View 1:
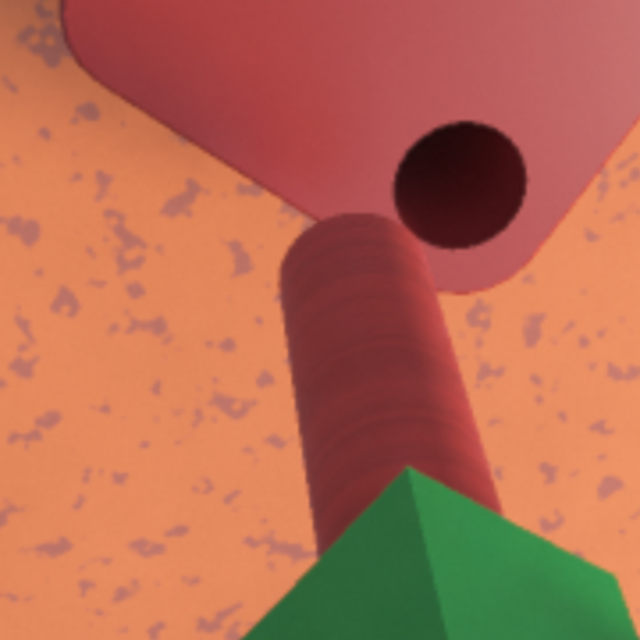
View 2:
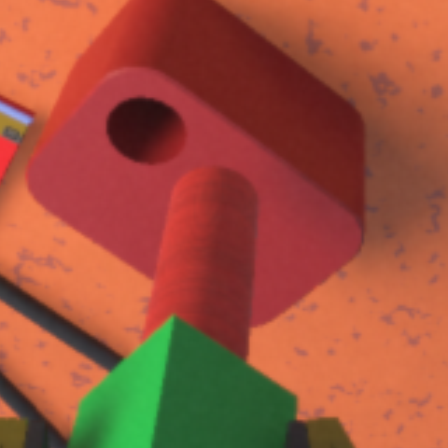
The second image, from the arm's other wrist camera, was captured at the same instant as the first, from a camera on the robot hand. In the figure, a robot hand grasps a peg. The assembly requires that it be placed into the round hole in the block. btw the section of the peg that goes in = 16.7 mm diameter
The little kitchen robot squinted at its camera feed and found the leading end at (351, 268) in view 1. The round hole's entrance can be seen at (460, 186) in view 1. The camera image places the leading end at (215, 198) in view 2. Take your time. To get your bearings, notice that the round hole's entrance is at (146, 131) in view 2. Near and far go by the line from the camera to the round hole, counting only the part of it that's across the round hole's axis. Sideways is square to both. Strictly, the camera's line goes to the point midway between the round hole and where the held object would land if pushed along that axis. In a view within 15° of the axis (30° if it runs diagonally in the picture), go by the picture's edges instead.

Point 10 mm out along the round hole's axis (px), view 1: (479, 216)
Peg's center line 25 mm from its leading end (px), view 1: (380, 399)
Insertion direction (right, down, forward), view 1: [-0.17, -0.26, 0.95]
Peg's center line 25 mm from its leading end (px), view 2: (205, 275)
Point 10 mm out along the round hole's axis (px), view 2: (137, 159)
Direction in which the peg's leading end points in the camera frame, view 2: [0.11, -0.43, 0.90]
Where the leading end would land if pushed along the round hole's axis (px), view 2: (228, 136)
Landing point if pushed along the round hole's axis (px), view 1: (324, 200)
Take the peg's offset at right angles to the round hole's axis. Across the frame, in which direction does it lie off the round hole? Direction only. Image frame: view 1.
left
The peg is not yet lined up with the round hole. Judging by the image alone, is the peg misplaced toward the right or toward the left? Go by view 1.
Toward the left
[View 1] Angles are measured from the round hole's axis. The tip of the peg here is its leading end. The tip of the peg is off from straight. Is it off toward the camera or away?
toward
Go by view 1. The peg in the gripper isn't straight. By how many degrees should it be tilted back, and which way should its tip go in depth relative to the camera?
5°, tip away from the camera
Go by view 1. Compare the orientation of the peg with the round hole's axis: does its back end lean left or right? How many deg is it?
6 degrees left
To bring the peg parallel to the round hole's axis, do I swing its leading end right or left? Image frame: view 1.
Left
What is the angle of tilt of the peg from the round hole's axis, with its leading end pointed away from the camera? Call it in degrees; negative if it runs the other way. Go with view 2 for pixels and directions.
7
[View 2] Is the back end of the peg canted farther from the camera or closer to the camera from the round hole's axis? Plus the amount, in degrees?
7 degrees closer
